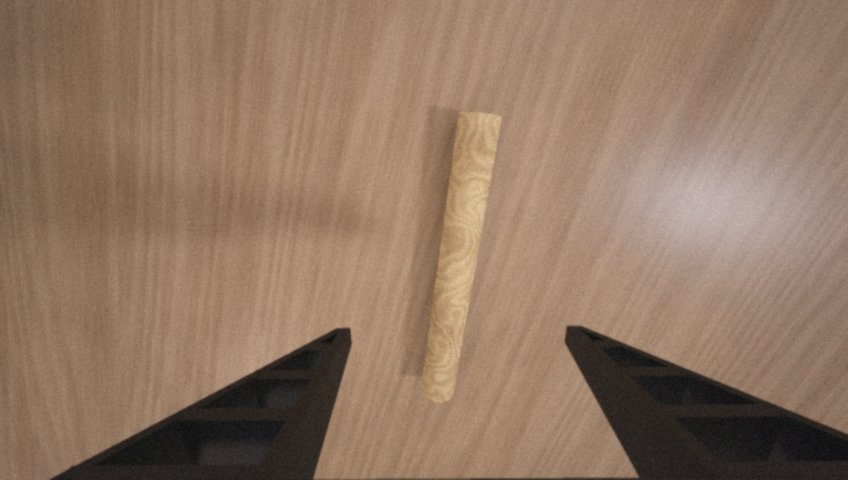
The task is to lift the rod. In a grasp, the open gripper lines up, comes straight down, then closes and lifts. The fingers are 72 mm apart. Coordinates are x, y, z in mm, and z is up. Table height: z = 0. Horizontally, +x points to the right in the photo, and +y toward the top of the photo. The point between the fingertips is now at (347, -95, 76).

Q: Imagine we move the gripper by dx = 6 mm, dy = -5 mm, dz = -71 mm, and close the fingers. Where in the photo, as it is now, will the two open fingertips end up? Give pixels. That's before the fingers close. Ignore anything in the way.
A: (391, 268) and (521, 266)

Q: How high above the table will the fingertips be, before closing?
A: 5 mm

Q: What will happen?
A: It's held firmly, and lifts cleanly.
